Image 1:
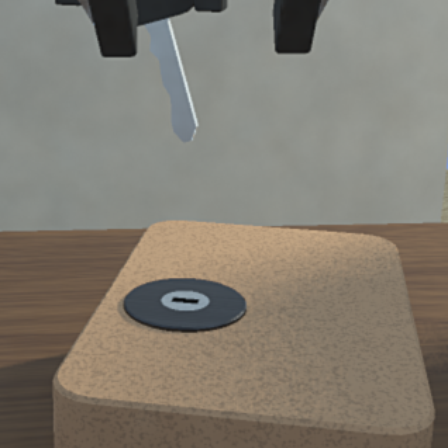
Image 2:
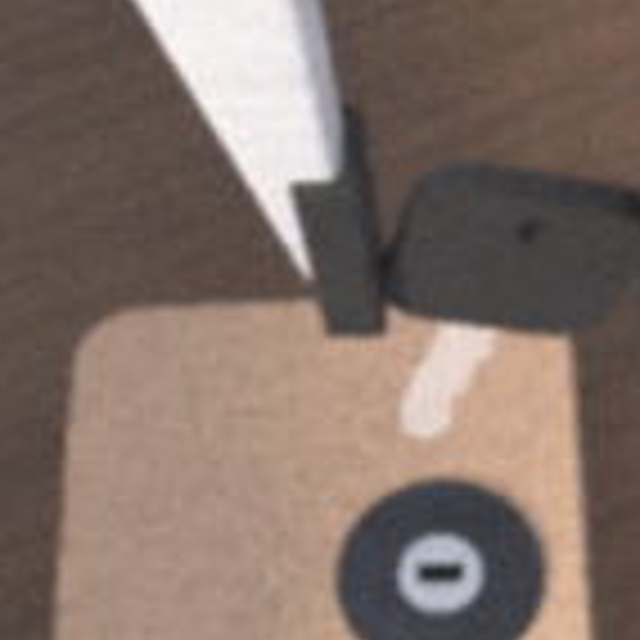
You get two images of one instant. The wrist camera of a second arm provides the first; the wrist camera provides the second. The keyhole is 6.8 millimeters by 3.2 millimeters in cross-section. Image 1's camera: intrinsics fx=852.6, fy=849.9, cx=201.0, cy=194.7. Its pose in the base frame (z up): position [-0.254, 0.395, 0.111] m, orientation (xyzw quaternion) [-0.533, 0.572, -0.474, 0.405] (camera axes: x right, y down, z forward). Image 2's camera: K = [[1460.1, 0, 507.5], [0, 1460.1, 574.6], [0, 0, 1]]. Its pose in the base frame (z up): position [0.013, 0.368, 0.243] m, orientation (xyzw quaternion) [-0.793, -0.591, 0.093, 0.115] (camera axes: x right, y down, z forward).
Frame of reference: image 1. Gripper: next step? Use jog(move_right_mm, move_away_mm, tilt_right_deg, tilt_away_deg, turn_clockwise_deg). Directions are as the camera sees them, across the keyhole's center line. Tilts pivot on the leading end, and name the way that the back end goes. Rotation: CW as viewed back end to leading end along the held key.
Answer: jog(0.4, 2.5, 17, -5, -2)
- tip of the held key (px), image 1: (188, 140)
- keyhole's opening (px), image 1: (185, 300)
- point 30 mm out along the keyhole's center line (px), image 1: (188, 187)
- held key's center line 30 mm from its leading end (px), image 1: (153, 15)
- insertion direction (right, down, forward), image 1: [-0.03, 0.96, 0.29]
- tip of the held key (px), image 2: (419, 428)
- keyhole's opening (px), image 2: (440, 573)
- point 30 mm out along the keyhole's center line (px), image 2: (427, 489)
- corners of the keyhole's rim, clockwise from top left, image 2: (417, 564), (463, 562), (464, 582), (417, 584)
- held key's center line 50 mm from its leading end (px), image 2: (546, 198)
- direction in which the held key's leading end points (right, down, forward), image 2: [-0.28, 0.33, 0.90]
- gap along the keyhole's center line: 42.0 mm
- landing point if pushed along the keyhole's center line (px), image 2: (439, 557)
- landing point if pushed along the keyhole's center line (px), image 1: (183, 304)
